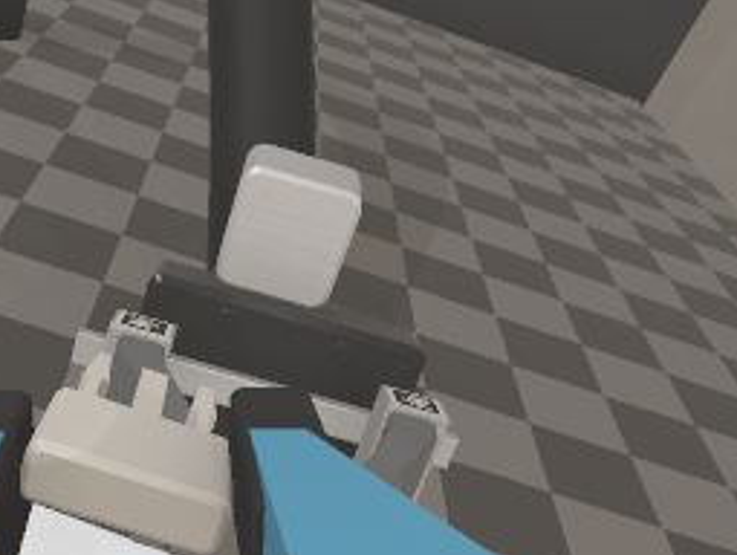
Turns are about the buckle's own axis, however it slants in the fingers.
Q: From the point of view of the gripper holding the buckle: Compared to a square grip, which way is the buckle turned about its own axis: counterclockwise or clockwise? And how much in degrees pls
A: 18 deg clockwise

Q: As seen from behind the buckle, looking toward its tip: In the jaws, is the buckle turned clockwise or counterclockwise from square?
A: clockwise

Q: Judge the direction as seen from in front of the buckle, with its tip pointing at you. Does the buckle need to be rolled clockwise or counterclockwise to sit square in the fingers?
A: clockwise
